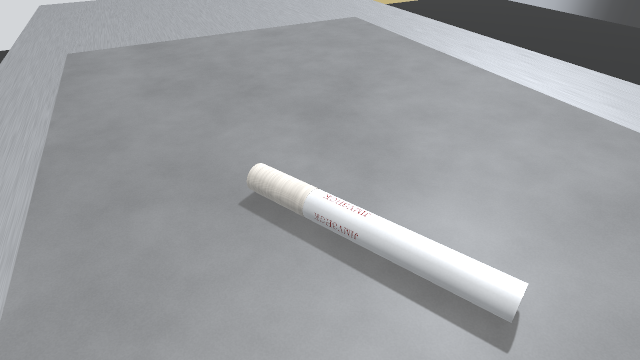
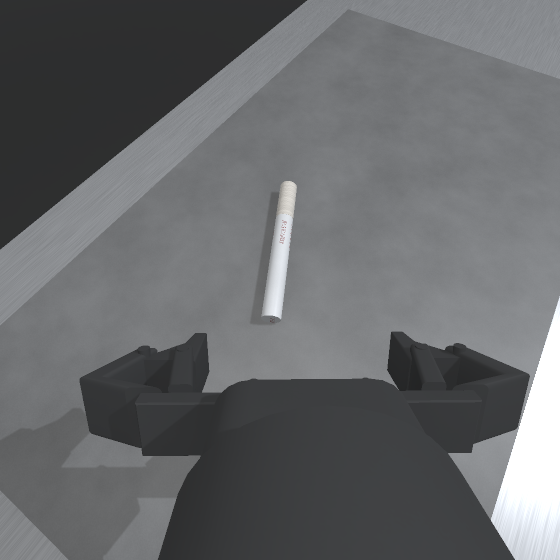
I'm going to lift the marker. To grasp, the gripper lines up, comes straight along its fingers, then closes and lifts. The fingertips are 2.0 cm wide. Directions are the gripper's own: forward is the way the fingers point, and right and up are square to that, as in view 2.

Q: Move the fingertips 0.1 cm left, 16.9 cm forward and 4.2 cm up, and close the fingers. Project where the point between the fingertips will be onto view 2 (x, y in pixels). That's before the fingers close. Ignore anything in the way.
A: (286, 215)

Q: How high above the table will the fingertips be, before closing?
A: 2.3 cm

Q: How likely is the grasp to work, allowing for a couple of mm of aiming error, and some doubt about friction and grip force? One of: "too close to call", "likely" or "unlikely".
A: unlikely

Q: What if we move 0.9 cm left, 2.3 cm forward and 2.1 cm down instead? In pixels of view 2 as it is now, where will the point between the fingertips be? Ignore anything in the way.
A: (278, 365)

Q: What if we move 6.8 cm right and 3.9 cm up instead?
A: (461, 269)

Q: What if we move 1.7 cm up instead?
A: (298, 318)

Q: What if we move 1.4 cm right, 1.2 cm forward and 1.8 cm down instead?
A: (325, 372)
